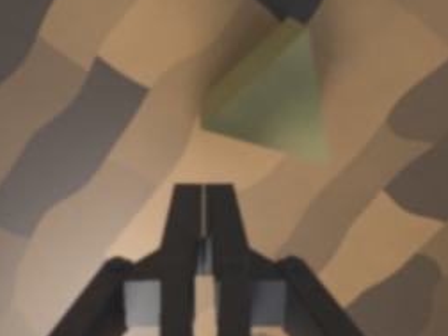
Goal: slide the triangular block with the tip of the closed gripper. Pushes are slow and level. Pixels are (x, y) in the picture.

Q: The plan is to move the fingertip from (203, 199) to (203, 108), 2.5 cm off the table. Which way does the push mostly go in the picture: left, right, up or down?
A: up

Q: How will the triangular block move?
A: It slides, and turns clockwise by about 30° (seen from above).
